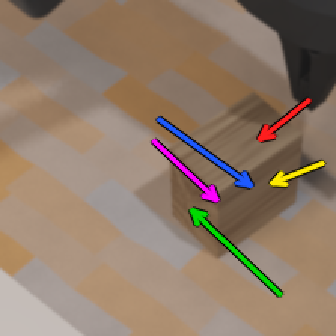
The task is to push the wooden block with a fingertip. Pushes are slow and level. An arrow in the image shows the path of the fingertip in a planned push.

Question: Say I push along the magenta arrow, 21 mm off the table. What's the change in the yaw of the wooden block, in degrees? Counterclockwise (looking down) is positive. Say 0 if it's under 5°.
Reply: 52
